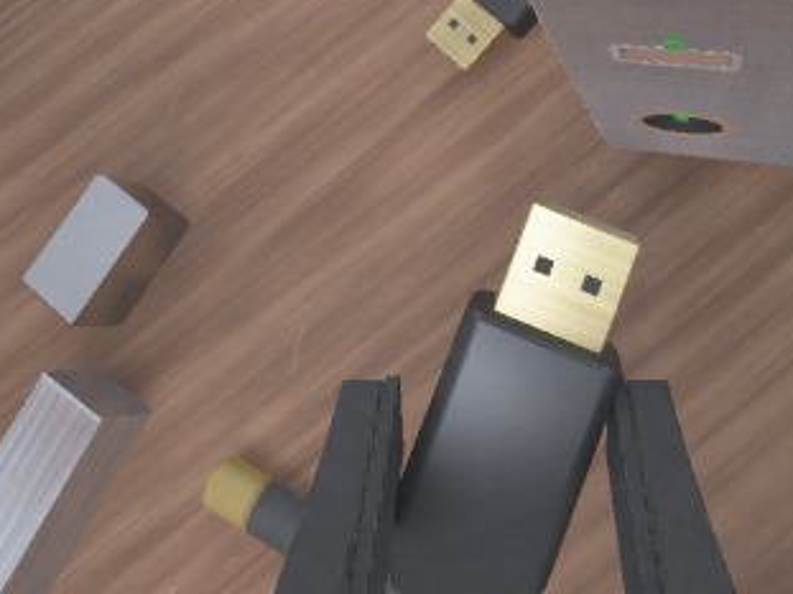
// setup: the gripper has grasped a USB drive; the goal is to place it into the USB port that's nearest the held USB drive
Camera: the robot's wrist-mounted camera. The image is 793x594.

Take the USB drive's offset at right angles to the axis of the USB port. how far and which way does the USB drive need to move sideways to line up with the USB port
7.9 mm right
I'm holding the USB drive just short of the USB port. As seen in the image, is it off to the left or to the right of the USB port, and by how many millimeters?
To the left, 7.9 mm
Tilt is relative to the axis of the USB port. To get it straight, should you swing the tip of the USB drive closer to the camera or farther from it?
farther
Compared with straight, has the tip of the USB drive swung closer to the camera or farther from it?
closer
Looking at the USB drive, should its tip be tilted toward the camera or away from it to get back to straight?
away
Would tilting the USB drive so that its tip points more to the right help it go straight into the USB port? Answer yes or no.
no
